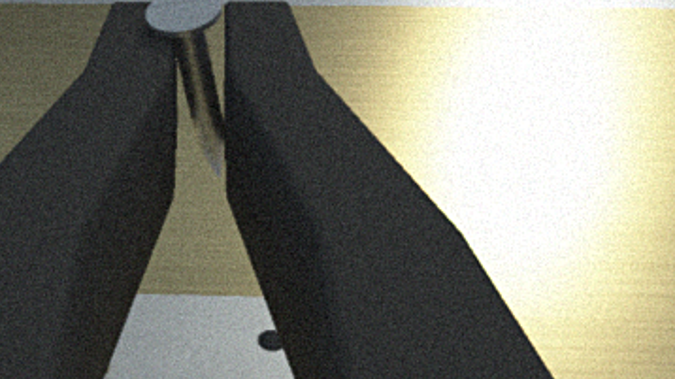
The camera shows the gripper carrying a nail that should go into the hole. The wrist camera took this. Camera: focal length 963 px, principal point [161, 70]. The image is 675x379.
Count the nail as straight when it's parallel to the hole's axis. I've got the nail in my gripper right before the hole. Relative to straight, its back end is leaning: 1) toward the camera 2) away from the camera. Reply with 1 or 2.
1

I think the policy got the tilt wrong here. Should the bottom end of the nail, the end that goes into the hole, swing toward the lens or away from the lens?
toward

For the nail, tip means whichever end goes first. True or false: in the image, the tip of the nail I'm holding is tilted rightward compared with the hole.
True

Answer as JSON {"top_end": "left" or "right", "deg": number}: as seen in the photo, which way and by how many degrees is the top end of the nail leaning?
{"top_end": "left", "deg": 8.6}
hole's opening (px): [271, 340]
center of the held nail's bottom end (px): [219, 175]
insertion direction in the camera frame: [0.03, 0.87, 0.50]
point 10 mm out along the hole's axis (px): [273, 296]
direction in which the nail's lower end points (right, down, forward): [0.19, 0.78, 0.60]
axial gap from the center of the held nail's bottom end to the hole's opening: 35 mm
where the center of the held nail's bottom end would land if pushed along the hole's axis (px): [218, 341]
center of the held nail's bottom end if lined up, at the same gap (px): [278, 174]
